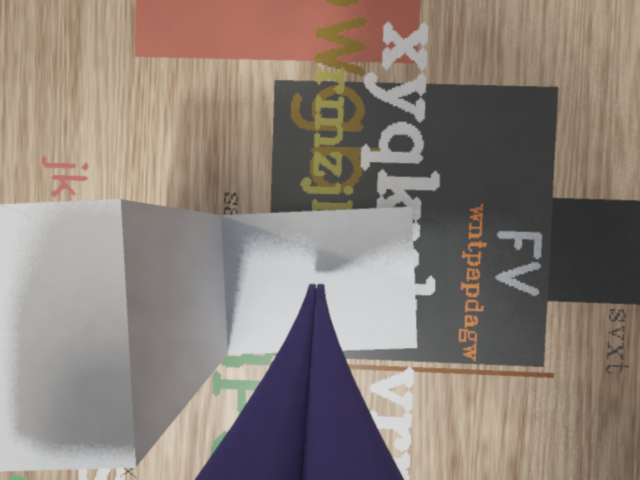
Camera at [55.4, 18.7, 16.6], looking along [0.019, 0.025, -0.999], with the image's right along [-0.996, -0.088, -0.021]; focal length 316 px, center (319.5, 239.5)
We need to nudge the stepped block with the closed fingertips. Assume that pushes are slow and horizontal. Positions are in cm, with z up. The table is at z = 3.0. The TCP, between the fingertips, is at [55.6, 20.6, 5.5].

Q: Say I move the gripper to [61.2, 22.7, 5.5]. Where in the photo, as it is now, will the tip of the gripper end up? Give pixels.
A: [154, 331]

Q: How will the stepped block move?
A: It slides, and turns clockwise by about 35° (seen from above).

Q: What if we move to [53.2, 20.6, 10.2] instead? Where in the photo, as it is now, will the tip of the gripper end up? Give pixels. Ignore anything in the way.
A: [428, 339]

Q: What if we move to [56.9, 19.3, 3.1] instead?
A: [290, 245]

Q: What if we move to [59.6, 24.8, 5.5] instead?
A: [195, 394]
